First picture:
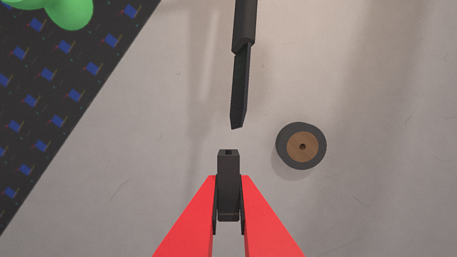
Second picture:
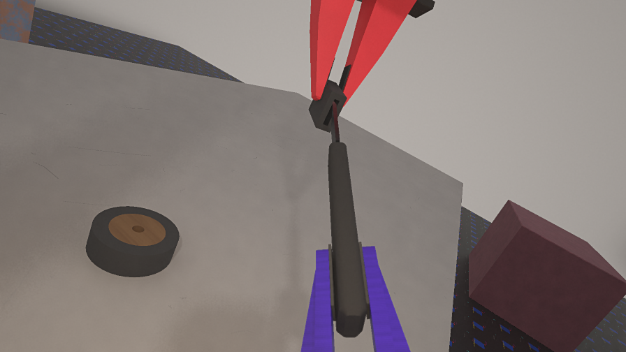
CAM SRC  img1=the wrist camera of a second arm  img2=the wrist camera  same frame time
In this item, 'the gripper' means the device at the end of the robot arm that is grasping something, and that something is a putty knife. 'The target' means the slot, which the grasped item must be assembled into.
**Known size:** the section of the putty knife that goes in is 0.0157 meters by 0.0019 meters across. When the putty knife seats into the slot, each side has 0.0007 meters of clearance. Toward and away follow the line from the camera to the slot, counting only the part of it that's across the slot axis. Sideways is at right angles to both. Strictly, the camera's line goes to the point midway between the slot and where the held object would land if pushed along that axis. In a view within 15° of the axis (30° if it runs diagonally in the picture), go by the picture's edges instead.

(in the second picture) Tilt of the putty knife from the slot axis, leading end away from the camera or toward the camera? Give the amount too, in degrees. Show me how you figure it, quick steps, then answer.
Leading end at (332, 110)
50 mm back along its center line: (337, 163)
If it were straight, that would be at (355, 149)
The difference has a component of 4.7 px away from the camera
At about 1.9 px/mm, that's 4.7 / 1.9 = 2.5 mm
Its back end leans asin(2.5 / 50) = 3° that way, so its leading end points toward the camera
Final answer: toward, 3°

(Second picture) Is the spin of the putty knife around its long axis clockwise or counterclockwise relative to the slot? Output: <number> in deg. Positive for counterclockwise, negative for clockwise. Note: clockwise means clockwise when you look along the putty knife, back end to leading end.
24

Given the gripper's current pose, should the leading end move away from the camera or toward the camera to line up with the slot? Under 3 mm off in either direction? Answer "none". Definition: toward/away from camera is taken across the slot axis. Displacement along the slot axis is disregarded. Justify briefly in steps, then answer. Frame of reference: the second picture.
The second picture: leading end at (332, 110), slot at (331, 112)
The first picture: leading end at (236, 128), slot at (228, 152)
Let g be the gap along the axis, d the offset away from the second picture's camera, and s the offset to the right in the second picture
s ≈ 1.7 mm
In the second picture it looks -0.7 mm out along the axis: 0.4 g + 0.92 d - 0.01 s = -0.7
In the first picture it looks 11.8 mm out along the axis: 0.99 g + 0.08 d - 0.11 s = 11.8
Solving: g = 12.6 mm, d = -6.2 mm
Final answer: away

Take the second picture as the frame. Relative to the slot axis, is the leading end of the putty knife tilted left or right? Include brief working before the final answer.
Leading end at (332, 110)
50 mm back along its center line: (337, 163)
If it were straight, that would be at (355, 149)
The difference has a component of 22.2 px left
At about 2.23 px/mm, that's 22.2 / 2.23 = 10.0 mm
Its back end leans asin(10.0 / 50) = 12° that way, so its leading end points right
Final answer: right

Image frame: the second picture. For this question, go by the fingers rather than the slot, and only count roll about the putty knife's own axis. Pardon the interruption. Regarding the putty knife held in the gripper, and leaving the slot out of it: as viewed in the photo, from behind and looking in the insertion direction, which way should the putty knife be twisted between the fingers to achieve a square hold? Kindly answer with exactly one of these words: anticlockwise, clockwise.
anticlockwise

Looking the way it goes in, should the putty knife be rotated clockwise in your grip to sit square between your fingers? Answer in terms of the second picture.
No
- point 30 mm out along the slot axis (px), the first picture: (228, 95)
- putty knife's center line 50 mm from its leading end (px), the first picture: (243, 38)
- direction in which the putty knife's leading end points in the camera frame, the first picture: [-0.08, 0.98, -0.17]
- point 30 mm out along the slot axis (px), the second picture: (341, 132)
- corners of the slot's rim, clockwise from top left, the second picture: (334, 99), (339, 101), (327, 125), (322, 124)
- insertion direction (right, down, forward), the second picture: [-0.15, -0.51, 0.85]
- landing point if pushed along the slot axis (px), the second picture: (328, 102)
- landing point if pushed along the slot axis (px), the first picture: (236, 153)

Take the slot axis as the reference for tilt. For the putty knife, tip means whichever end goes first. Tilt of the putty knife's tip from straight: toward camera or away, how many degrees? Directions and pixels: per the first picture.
Toward, 11°

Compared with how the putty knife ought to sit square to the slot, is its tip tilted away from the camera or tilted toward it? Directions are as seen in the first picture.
Toward it
